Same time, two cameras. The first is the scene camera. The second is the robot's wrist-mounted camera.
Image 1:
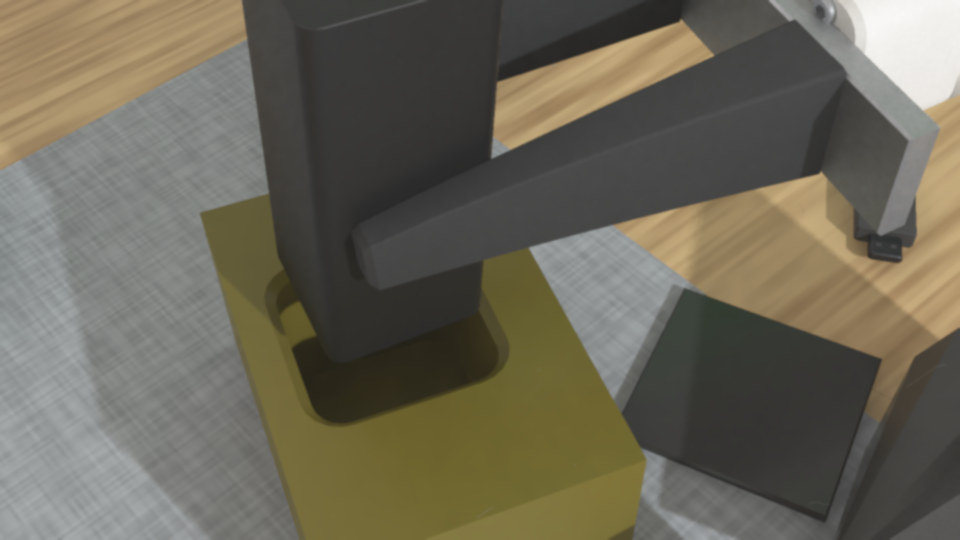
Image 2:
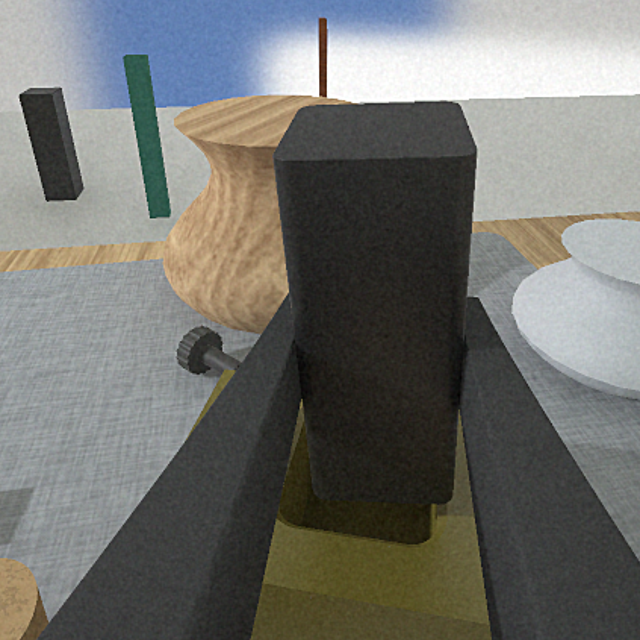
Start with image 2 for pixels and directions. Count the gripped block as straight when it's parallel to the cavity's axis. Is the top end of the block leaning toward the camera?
Yes

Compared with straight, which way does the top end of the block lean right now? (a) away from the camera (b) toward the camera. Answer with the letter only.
b

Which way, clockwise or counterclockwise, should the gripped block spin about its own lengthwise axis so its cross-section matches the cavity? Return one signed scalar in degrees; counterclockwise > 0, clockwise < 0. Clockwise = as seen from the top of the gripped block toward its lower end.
-4.9

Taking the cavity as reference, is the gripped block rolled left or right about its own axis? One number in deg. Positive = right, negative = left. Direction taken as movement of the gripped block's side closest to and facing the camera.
4.9

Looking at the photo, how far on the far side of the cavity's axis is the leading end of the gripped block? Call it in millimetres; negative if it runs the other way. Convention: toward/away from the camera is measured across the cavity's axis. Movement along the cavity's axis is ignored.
-1.1

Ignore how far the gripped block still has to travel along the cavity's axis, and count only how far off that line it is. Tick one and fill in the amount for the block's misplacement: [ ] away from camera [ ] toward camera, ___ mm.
Toward camera, 1.1 mm

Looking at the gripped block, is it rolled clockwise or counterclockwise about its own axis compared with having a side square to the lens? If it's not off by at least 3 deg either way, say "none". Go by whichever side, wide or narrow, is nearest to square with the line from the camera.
none

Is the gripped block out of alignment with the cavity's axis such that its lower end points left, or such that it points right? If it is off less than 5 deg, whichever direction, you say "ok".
ok

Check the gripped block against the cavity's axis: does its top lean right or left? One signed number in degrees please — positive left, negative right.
3.4

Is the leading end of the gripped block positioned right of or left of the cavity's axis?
Right

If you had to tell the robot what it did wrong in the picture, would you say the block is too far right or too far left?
I'd say it's too far right.

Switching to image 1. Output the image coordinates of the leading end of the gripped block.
[377, 277]

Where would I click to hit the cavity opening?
[384, 321]

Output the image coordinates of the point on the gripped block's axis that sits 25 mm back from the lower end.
[374, 190]

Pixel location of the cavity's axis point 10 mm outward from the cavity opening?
[380, 288]

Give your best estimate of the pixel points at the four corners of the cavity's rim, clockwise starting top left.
[267, 280], [441, 228], [509, 364], [319, 426]

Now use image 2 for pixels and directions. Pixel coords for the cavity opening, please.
[364, 462]

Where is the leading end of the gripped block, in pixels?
[383, 444]

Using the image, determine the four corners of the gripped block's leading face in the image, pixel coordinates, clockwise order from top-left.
[326, 396], [443, 399], [454, 505], [310, 499]

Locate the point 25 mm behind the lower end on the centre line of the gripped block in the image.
[381, 364]

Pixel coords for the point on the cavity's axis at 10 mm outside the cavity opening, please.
[365, 432]

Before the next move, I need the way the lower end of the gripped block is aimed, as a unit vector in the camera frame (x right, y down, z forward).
[0.05, 0.87, 0.49]

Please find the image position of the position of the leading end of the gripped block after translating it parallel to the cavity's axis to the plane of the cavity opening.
[382, 467]

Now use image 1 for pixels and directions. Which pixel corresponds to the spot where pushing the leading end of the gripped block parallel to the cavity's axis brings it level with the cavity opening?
[380, 302]

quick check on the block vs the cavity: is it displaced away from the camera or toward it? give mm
away from the camera, 4.6 mm

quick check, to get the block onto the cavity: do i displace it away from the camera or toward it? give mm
toward the camera, 4.6 mm
